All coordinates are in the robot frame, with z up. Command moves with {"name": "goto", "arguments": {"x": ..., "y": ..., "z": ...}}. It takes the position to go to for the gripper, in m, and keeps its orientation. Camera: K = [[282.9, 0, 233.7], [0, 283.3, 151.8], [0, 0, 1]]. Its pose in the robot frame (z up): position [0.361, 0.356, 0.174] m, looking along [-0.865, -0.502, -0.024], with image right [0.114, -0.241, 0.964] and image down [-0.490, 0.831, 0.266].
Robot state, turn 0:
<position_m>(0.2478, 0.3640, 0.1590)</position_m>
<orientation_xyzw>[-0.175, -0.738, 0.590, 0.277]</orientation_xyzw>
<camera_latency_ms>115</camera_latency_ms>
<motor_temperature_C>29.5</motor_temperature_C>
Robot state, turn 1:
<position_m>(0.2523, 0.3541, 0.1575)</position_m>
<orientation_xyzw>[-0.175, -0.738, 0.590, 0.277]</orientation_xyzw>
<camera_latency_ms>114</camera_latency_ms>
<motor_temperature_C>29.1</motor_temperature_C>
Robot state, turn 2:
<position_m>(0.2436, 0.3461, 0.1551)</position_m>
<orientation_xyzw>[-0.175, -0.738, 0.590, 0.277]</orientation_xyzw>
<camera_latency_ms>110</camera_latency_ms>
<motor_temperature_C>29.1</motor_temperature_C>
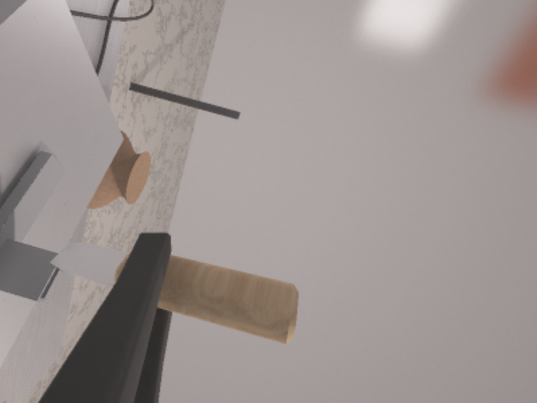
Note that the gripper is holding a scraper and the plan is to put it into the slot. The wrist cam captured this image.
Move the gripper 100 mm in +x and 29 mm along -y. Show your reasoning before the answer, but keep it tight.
Now at (0.2436, 0.3461, 0.1551)
Move by (0.1000, -0.0290, 0.0000)
x: 0.2436 + 0.1000 = 0.3436
y: 0.3461 - 0.0290 = 0.3171
z: 0.1551 + 0.0000 = 0.1551
Final answer: {"name": "goto", "arguments": {"x": 0.3436, "y": 0.3171, "z": 0.1551}}

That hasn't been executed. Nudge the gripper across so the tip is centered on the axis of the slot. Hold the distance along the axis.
{"name": "goto", "arguments": {"x": 0.2319, "y": 0.3552, "z": 0.1551}}
